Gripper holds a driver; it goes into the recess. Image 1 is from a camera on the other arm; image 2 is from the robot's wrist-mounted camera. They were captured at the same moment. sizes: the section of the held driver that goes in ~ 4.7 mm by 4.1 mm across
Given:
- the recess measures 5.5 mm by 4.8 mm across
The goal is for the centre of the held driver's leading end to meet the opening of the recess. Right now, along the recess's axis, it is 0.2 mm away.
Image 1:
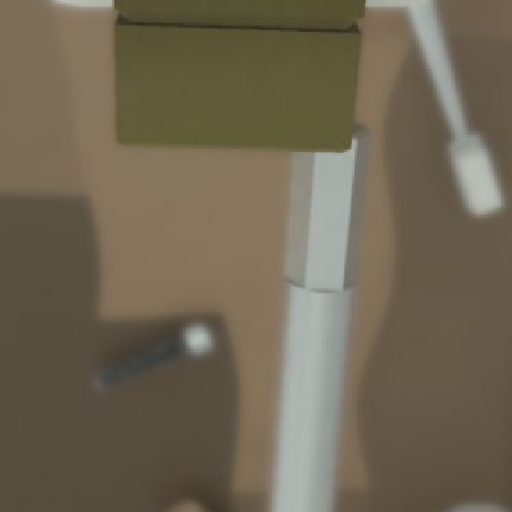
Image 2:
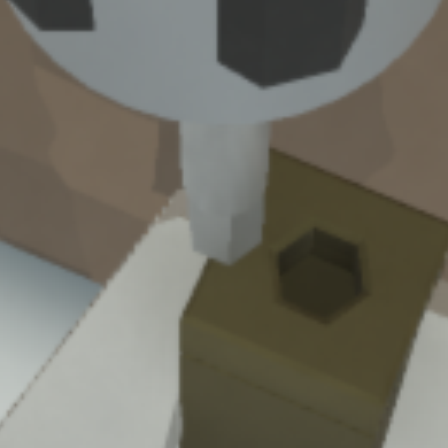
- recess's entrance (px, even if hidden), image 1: (231, 118)
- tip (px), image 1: (333, 125)
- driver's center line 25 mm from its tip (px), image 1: (304, 468)
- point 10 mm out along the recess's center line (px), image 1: (225, 268)
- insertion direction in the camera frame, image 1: [0.04, -0.89, -0.45]
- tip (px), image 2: (224, 227)
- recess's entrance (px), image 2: (320, 270)
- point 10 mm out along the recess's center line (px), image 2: (329, 213)
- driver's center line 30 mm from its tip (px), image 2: (225, 45)
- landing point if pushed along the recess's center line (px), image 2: (224, 228)
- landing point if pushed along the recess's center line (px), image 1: (333, 121)
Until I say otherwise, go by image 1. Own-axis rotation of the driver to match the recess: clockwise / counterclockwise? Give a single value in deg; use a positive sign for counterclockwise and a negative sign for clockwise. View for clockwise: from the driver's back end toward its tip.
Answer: -1
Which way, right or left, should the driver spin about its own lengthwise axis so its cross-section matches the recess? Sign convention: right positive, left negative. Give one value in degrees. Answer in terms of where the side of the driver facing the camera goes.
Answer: 1
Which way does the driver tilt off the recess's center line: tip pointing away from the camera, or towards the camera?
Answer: away
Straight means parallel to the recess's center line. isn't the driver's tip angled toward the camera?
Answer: no
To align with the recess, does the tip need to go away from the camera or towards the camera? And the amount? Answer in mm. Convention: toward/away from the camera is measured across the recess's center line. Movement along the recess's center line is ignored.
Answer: towards, 1 mm
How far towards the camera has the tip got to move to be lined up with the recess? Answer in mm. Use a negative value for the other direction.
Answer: 1
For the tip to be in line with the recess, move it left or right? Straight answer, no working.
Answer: left
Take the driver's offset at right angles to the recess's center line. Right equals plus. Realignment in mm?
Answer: -6 mm
